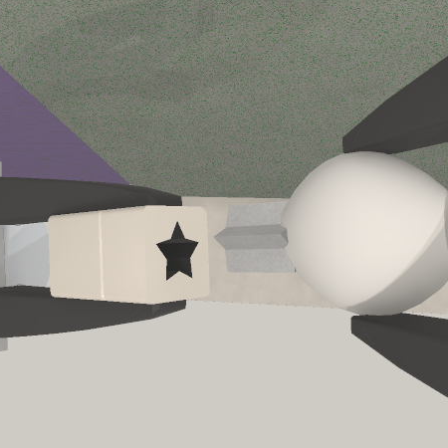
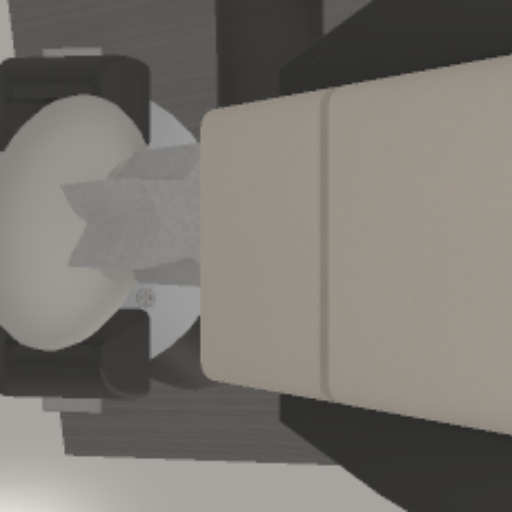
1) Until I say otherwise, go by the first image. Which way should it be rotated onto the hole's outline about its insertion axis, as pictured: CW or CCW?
CW
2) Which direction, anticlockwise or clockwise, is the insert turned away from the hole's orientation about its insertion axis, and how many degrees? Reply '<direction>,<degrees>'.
anticlockwise,12
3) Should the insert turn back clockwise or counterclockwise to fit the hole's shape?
clockwise
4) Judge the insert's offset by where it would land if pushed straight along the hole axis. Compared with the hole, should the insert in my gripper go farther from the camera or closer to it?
It should go closer to the camera.
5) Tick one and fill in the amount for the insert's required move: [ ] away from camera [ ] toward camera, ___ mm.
Toward camera, 1.6 mm
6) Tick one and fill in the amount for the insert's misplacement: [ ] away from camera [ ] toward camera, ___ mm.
Away from camera, 1.6 mm
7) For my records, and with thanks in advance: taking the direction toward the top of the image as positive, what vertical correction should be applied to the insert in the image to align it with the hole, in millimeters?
-3.6 mm
